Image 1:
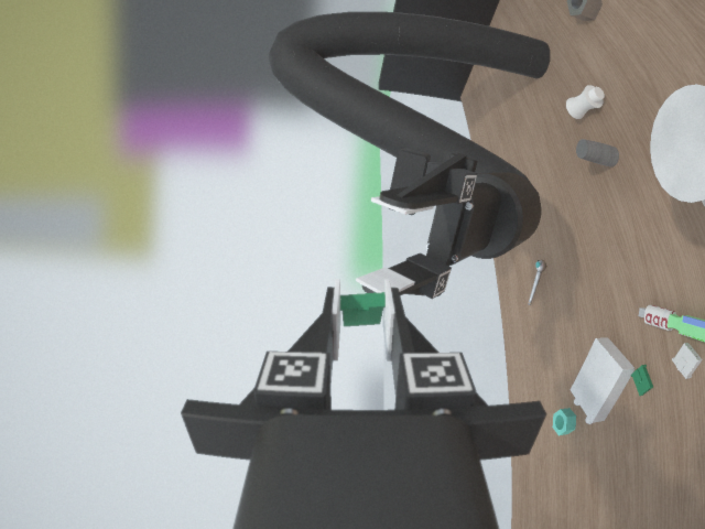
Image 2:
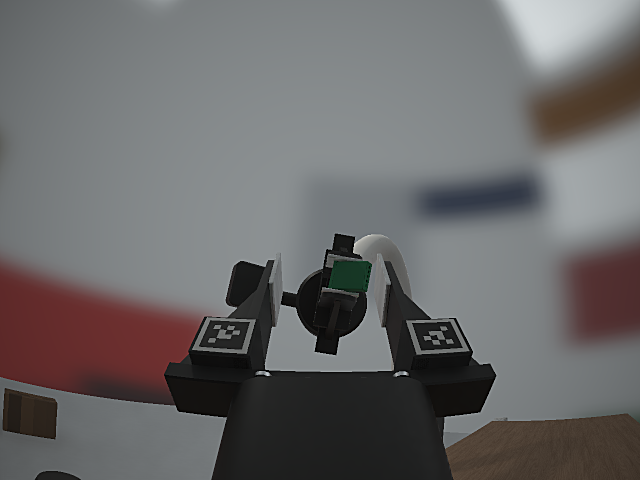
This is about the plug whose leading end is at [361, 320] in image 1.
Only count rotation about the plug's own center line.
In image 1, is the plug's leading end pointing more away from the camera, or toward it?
away
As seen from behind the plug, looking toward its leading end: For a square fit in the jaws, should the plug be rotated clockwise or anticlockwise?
clockwise
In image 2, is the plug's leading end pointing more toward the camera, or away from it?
toward
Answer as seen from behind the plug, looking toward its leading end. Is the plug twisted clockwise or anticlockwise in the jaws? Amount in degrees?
anticlockwise, 5°
